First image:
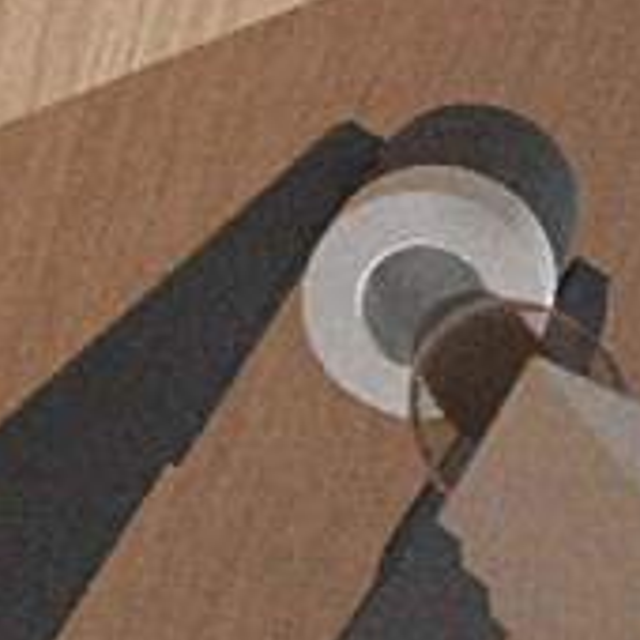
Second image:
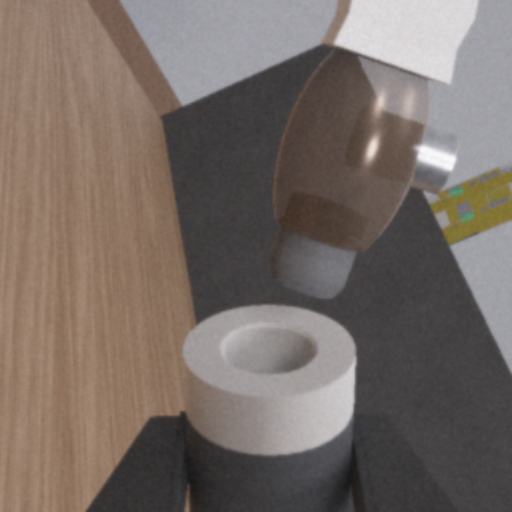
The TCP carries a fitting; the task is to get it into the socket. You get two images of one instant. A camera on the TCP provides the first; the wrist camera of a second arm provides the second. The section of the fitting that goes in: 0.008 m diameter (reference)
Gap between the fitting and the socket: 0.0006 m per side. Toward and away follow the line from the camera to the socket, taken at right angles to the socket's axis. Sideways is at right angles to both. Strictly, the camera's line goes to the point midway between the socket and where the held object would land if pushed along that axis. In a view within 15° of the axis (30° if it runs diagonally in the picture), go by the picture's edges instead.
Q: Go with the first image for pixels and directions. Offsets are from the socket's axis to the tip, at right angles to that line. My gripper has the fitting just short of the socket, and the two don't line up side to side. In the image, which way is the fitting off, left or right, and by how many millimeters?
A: Right, 4 mm
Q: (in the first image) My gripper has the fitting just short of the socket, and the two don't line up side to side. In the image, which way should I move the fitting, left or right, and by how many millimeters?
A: Left, 4 mm
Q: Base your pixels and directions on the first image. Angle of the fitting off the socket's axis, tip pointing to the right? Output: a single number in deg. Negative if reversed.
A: -21
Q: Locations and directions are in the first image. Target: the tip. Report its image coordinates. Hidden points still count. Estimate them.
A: [465, 339]
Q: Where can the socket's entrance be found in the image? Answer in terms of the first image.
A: [424, 306]
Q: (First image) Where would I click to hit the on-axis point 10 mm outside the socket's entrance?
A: [398, 359]
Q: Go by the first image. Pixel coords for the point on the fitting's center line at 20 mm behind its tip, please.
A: [549, 451]
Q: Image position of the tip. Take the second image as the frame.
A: [301, 284]
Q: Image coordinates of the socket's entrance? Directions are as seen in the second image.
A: [269, 347]
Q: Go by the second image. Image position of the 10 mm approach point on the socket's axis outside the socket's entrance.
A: [269, 257]
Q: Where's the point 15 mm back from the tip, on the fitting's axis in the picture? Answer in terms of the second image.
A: [352, 142]
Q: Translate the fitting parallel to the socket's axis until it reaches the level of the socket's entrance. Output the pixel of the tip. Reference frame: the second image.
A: [300, 336]
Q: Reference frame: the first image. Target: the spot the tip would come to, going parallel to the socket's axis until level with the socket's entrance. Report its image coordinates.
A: [477, 309]
